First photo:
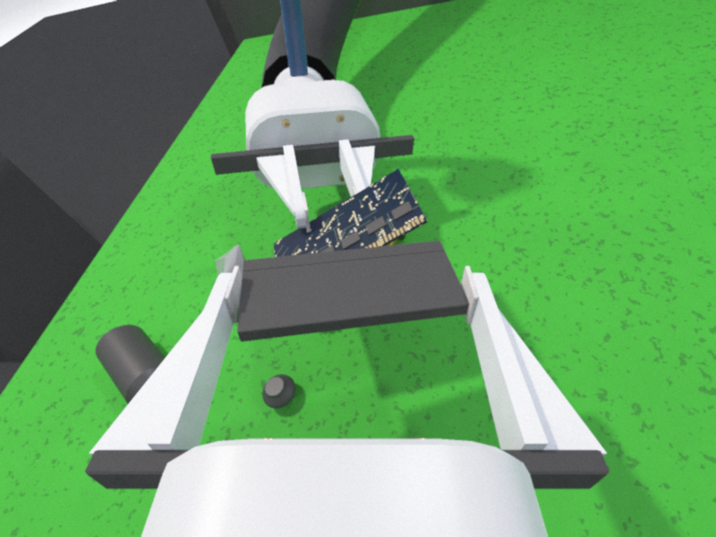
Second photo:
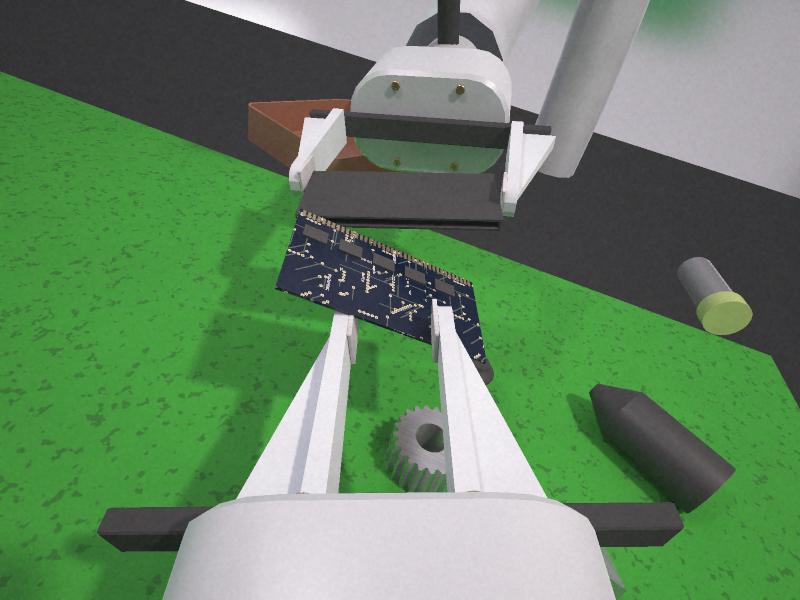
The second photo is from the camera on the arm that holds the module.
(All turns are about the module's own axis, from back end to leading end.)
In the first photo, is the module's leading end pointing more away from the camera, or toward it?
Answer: Toward

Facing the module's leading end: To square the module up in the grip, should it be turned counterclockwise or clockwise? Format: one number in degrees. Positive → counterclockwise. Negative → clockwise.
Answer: -29
